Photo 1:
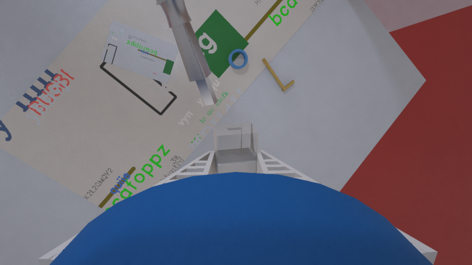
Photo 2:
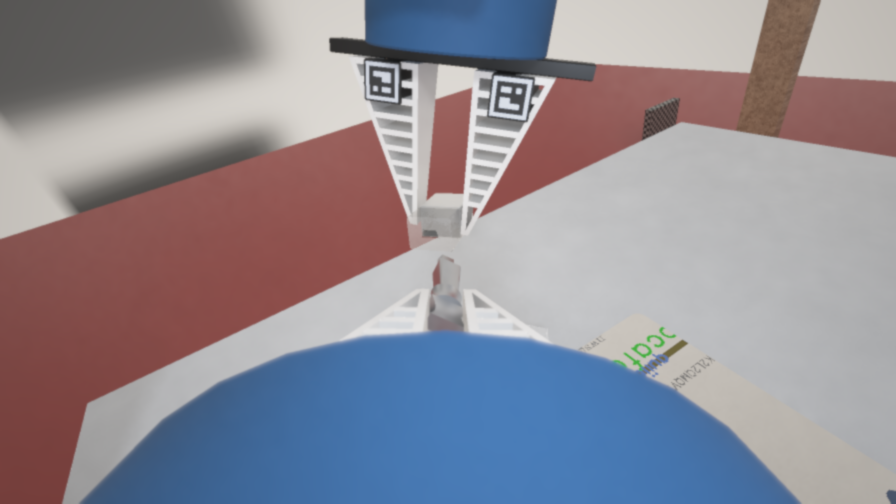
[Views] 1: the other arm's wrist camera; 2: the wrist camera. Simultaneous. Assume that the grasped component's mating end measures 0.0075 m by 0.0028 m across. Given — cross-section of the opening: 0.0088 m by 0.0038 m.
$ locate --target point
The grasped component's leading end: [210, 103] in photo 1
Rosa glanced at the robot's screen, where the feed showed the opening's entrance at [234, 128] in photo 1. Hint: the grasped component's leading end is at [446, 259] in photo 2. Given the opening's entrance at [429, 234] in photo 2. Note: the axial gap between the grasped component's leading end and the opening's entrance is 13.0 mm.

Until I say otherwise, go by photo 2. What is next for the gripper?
Tilt the grasped component's rear end 16.8° left and 7.8° down in the image, pivoting on its tip. Twist it 28.1° counterclockwise, as seen from its rear end. Move the grasped component 12.6 mm left and 5.5 mm up in the image. Then guide it straight in.
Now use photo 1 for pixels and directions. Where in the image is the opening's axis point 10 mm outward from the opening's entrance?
[234, 111]
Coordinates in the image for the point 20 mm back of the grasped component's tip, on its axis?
[197, 68]
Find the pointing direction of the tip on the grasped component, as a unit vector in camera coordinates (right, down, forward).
[0.28, 0.83, 0.49]
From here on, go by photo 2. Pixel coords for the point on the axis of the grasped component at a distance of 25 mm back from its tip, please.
[446, 279]
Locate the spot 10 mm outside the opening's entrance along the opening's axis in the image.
[422, 242]
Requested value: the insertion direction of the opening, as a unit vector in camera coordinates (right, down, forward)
[0.30, -0.39, 0.87]
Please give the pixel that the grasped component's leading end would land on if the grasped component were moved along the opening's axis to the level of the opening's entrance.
[454, 247]
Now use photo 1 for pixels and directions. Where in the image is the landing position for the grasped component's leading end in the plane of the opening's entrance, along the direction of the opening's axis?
[211, 126]
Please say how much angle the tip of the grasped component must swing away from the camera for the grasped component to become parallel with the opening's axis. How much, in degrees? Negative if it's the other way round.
-8.9
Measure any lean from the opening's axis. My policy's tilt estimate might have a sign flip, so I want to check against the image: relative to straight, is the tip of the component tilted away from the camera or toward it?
The tip is tilted away from the camera.
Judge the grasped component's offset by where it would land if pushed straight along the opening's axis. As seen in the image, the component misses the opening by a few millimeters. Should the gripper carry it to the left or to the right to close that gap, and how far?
To the right, 12.9 mm
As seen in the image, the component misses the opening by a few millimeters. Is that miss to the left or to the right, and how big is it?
To the left, 12.9 mm
